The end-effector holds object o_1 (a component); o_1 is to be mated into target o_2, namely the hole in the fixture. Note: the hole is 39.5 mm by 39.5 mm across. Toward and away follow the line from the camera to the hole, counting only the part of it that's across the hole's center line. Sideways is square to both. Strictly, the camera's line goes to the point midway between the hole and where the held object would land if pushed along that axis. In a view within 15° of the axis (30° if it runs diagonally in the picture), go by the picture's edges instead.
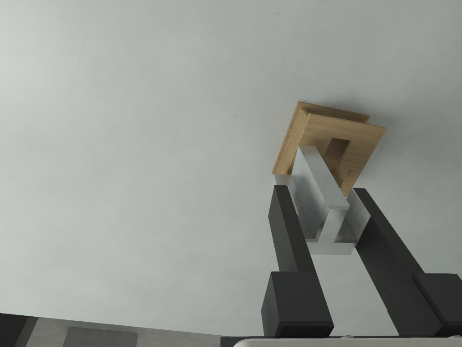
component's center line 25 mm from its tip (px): (310, 190)
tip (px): (300, 167)
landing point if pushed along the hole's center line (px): (295, 159)

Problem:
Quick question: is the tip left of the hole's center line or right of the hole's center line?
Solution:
left

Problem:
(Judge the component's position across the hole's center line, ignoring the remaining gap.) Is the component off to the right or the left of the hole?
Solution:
It's off to the left.
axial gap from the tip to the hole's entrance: 10 mm
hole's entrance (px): (330, 163)

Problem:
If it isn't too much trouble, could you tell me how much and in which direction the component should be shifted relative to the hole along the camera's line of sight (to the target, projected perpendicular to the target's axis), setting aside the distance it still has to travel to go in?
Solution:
20 mm away from the camera

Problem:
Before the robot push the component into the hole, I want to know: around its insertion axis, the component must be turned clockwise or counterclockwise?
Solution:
Clockwise

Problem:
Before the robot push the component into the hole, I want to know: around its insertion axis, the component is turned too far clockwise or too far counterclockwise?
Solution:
Too far counterclockwise
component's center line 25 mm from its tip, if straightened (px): (314, 190)
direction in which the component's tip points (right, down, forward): [-0.04, -0.57, 0.82]

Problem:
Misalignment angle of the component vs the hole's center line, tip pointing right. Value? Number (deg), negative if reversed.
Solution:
4.5

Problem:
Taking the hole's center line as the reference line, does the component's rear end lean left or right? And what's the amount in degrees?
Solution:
4.5 degrees left
